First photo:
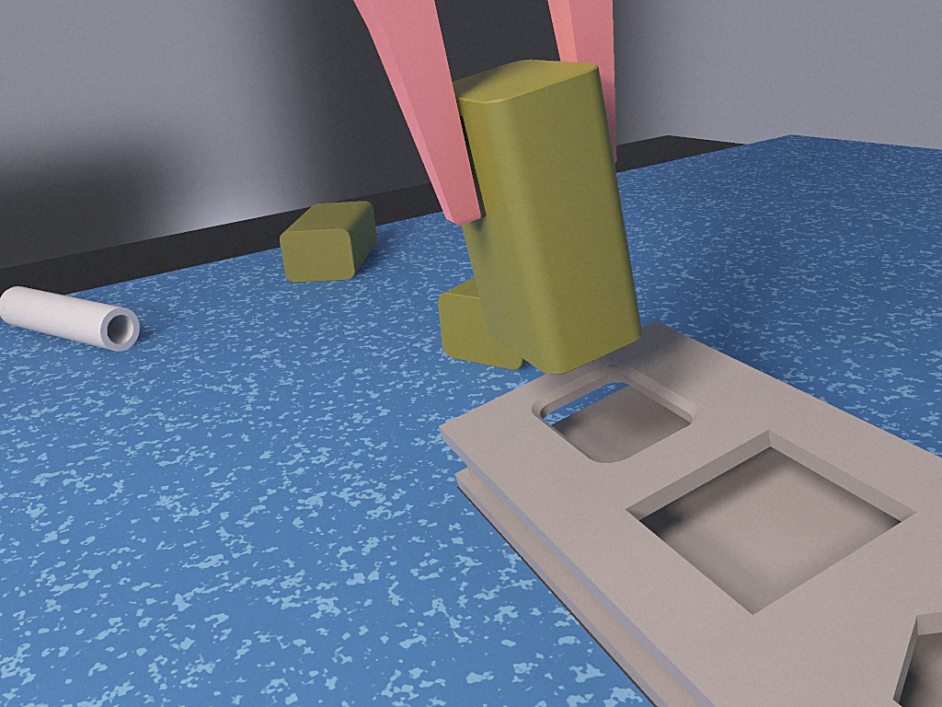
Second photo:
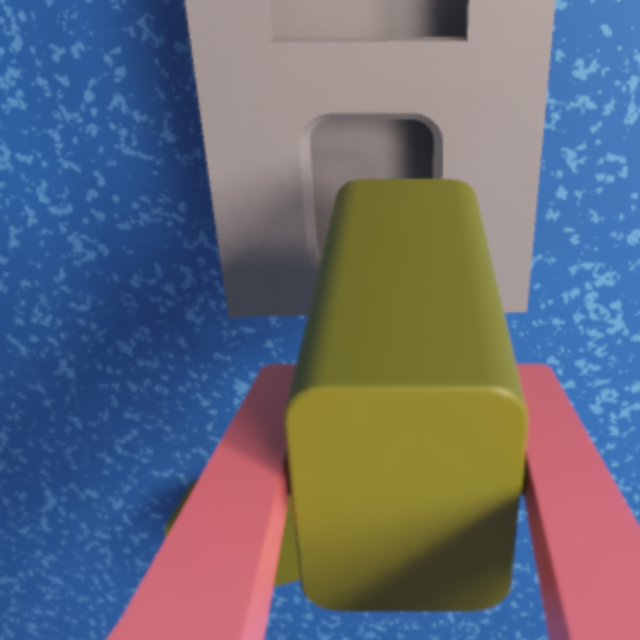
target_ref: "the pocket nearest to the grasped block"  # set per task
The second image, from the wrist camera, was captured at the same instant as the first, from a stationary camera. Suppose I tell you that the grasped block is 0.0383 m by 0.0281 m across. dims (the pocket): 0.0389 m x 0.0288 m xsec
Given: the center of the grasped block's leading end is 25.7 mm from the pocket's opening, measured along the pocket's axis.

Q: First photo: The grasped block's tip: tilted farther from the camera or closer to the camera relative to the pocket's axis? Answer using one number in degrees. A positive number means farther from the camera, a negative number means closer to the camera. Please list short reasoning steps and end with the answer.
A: If it were straight, the grasped block would be seen about 63° from end-on
It's seen about 64° from end-on
Its rear end leans 64 - 63 = 1° farther from the camera, so its tip points closer to the camera
Answer: -1
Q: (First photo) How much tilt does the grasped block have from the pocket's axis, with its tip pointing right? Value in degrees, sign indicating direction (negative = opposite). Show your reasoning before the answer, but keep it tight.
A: Tip at (562, 333)
50 mm back along its center line: (522, 144)
If it were straight, that would be at (516, 146)
The difference has a component of 6.1 px right
At about 4.33 px/mm, that's 6.1 / 4.33 = 1.4 mm
Its rear end leans asin(1.4 / 50) = 2° that way, so its tip points left
Answer: -2
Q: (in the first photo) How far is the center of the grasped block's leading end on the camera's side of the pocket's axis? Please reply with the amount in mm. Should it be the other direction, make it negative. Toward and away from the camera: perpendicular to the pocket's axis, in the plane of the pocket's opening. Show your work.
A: The first photo: tip at (562, 333), pocket at (611, 409)
The second photo: tip at (406, 265), pocket at (373, 201)
Let g be the gap along the axis, d the offset away from the first photo's camera, and s the offset to the right in the first photo
s ≈ -7.9 mm
In the first photo it looks 21.7 mm out along the axis: 0.85 g + 0.53 d + 0.01 s = 21.7
In the second photo it looks 12.9 mm out along the axis: 0.39 g + 0.85 d - 0.36 s = 12.9
Solving: g = 25.6 mm, d = 0.1 mm
Answer: -0.1
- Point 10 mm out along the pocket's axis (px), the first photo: (604, 378)
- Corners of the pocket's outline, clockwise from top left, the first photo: (531, 405), (615, 364), (699, 413), (606, 463)
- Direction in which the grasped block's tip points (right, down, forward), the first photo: [0.23, 0.87, 0.44]
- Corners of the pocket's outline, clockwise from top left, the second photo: (306, 122), (435, 121), (432, 272), (316, 274)
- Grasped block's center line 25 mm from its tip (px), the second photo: (406, 332)
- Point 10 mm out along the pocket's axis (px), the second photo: (372, 219)
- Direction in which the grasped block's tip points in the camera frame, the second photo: [0.00, -0.45, 0.89]
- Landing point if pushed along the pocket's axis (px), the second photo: (402, 214)
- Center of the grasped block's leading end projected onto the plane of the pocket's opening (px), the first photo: (582, 415)
